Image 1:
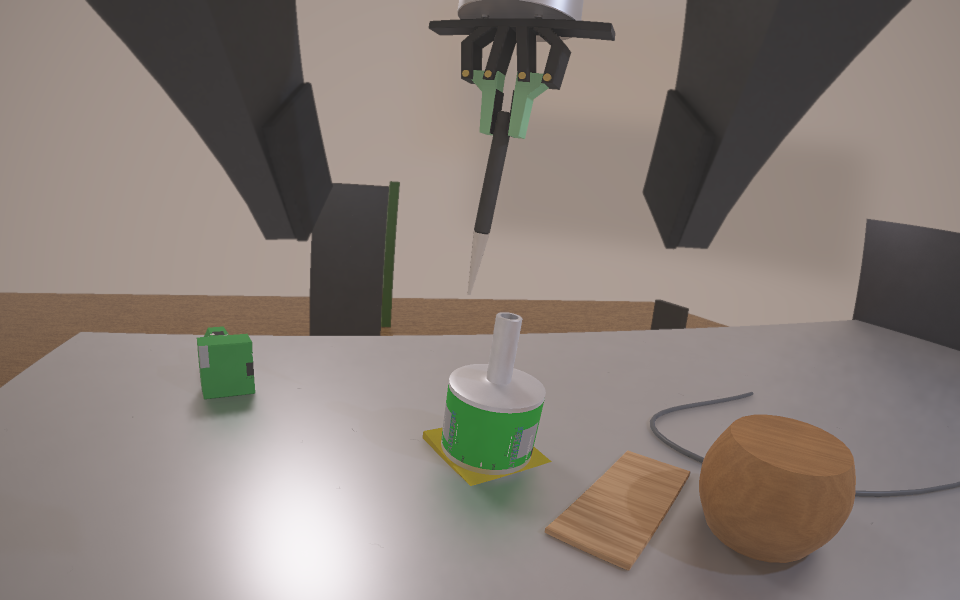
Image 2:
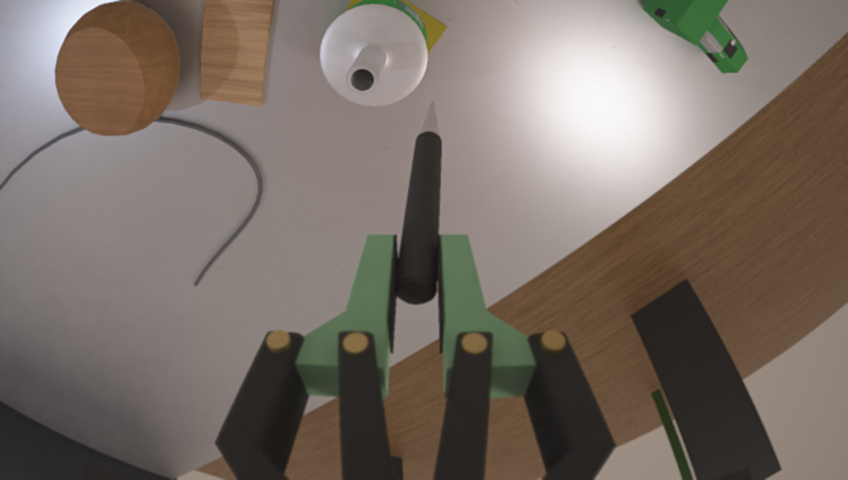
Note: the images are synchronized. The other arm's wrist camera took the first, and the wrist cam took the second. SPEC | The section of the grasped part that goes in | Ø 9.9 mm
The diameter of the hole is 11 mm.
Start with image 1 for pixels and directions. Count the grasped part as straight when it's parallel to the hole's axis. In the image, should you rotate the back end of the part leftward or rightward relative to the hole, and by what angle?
Leftward, 3°
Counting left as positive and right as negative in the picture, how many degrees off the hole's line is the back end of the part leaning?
-3°
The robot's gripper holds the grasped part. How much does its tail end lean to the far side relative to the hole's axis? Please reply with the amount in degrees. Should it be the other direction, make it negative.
0
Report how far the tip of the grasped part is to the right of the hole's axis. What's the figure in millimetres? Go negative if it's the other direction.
-26
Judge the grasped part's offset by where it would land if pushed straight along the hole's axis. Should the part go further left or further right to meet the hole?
right
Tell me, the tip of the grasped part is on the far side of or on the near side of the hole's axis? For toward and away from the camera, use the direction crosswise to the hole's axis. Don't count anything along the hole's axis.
far side
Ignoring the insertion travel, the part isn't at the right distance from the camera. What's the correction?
Bring it closer to the camera.
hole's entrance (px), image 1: (509, 316)
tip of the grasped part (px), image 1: (468, 294)
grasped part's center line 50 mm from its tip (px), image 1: (484, 217)
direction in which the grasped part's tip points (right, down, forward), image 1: [-0.20, 0.95, 0.26]
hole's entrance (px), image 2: (362, 79)
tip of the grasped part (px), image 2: (432, 103)
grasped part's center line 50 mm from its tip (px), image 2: (427, 154)
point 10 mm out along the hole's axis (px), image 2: (359, 86)
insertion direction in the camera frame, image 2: [0.00, -0.63, 0.77]
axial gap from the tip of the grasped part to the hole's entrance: 4 mm
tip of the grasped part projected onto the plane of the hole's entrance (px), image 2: (432, 100)
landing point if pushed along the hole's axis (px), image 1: (468, 300)
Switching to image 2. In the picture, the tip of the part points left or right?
right
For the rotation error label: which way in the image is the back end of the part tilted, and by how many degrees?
Left, 3°
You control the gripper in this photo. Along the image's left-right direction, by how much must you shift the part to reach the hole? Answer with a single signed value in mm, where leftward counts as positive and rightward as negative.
+34 mm
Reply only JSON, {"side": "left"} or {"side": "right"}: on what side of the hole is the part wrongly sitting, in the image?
{"side": "right"}
